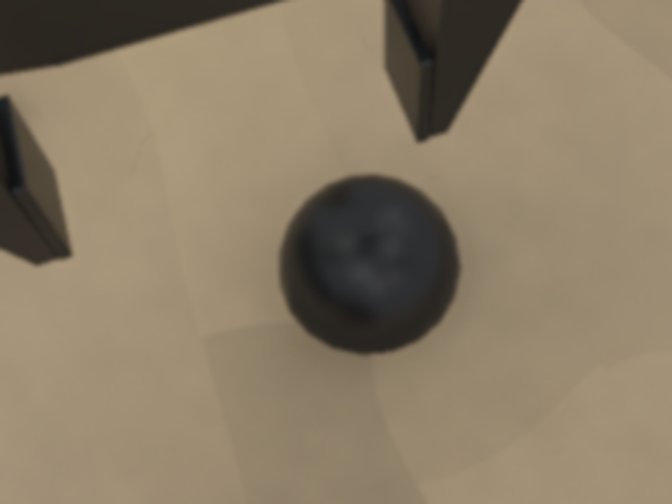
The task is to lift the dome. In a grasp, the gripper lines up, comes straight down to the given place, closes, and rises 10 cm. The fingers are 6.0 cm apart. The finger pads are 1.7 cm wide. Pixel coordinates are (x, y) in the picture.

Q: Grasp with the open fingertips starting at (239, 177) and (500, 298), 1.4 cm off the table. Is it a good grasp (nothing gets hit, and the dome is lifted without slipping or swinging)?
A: No
